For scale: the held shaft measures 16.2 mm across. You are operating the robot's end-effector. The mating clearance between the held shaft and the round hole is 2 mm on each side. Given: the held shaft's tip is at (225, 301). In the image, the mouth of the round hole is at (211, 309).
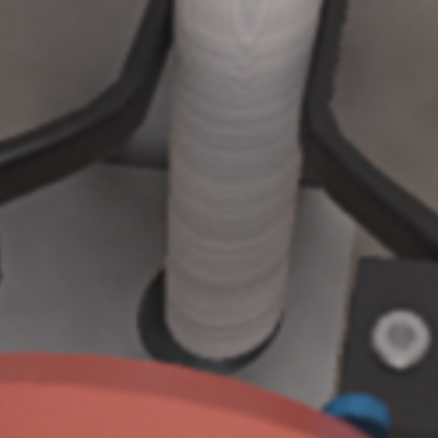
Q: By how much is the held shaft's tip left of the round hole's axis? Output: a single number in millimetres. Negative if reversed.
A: -1.8
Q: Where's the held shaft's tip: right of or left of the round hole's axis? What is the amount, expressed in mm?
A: right, 1.8 mm
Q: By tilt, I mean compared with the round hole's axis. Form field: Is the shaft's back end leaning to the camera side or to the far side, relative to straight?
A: The back end leans 4° to the camera side.
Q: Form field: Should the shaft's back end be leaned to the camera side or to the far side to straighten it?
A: The back end should be leaned 4° to the far side.
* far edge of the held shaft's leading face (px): (231, 250)
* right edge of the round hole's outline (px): (283, 310)
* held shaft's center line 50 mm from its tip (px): (244, 57)
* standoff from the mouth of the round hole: 2.1 mm
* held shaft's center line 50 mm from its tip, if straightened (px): (258, 39)
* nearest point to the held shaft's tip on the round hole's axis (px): (212, 300)
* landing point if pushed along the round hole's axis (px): (224, 311)
